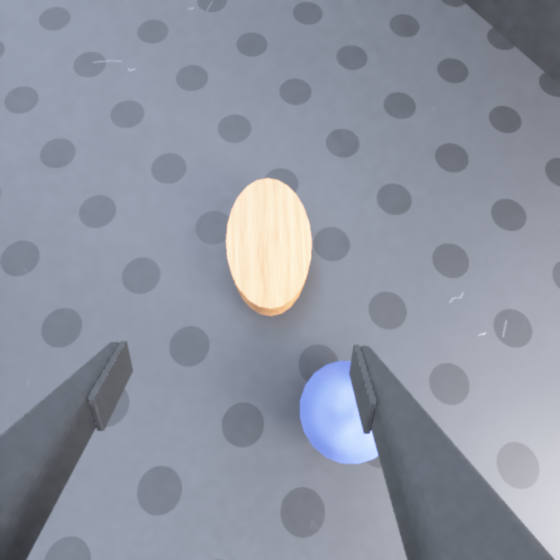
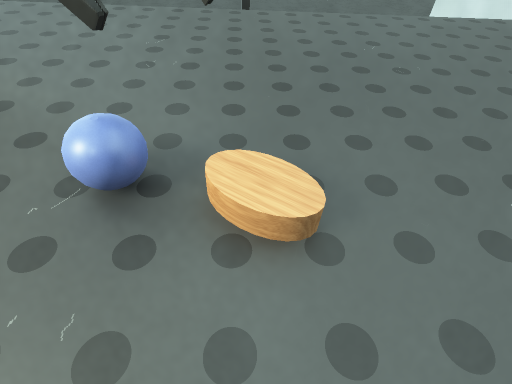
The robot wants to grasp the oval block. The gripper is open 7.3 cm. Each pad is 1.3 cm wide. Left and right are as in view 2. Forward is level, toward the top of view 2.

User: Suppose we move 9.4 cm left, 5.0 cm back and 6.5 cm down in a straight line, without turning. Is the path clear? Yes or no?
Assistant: Yes
